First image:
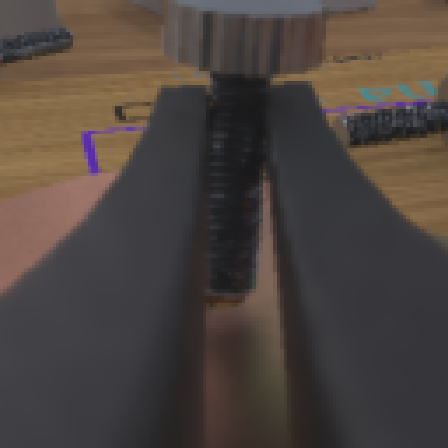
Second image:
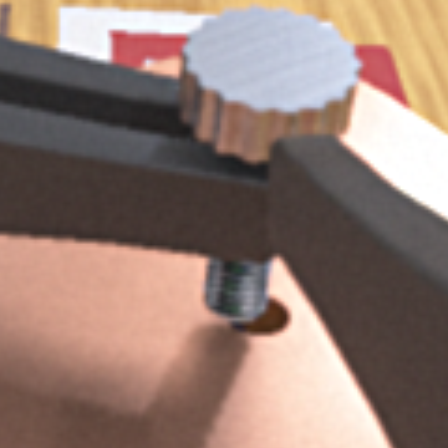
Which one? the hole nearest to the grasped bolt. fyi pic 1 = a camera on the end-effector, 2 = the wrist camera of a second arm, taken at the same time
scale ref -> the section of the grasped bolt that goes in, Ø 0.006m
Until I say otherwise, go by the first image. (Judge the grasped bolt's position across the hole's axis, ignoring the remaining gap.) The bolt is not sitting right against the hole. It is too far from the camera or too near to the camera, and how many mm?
Too near to the camera, by 2 mm.

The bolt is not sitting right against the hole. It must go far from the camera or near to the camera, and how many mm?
Far from the camera, by 2 mm.

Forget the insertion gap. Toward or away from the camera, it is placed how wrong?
Too much toward the camera

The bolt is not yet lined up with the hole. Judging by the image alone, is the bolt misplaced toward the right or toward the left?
Toward the right

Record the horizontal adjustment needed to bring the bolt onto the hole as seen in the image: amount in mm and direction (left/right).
1 mm left

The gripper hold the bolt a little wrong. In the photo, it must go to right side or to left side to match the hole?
Left side

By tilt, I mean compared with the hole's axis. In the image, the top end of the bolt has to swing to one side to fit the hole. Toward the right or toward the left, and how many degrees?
Toward the left, 6°

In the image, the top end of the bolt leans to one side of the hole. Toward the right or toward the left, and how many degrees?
Toward the right, 6°
